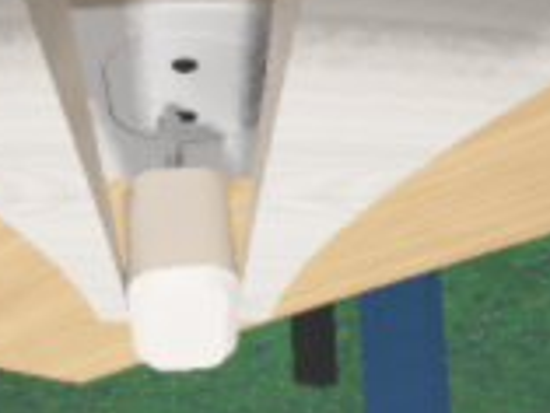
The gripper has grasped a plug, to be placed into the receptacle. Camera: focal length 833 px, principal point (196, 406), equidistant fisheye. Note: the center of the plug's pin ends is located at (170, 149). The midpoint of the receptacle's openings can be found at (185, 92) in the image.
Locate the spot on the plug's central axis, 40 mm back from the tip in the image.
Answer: (184, 312)

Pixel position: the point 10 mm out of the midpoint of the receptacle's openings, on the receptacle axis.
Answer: (185, 133)

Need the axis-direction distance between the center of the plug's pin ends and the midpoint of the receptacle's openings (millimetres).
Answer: 9.1 mm

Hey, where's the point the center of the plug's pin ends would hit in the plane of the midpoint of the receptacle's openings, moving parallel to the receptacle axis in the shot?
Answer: (170, 113)

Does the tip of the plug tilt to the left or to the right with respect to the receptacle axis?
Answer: Left

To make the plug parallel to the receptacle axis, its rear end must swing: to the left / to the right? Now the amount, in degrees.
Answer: Left, 4°

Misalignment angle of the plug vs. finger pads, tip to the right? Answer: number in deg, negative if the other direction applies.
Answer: -5

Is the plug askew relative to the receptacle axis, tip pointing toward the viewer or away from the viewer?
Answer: Away

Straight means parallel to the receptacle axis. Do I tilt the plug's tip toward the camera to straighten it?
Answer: Yes.

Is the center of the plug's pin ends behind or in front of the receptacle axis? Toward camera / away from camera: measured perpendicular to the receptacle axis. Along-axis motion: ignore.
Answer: Behind

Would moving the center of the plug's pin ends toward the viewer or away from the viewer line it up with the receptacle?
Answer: Toward

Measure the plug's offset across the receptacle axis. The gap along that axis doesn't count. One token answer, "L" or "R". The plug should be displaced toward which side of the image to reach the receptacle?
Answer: R

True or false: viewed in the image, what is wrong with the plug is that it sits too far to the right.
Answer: False
